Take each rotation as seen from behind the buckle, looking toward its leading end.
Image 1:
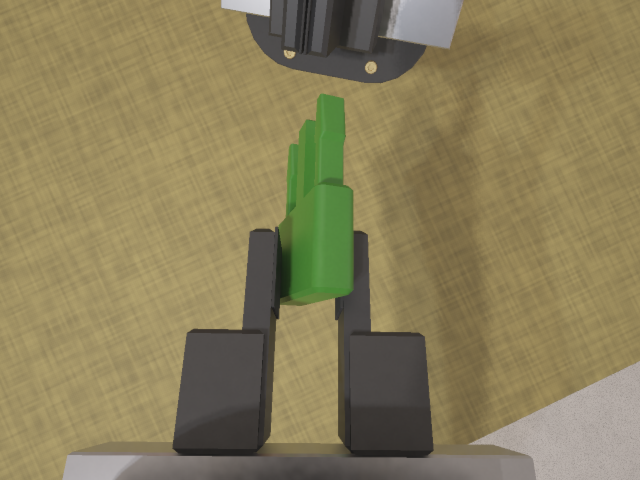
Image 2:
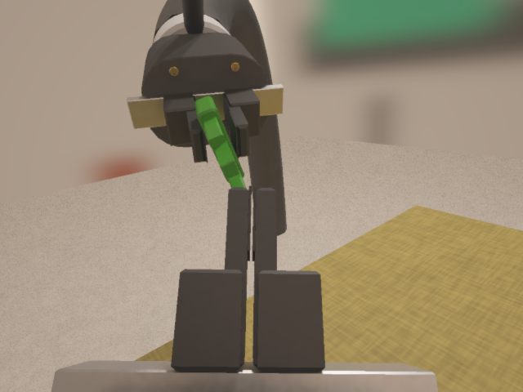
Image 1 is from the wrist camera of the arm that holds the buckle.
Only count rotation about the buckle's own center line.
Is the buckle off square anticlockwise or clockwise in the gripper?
Clockwise

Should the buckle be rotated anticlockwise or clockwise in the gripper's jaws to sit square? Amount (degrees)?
17° anticlockwise
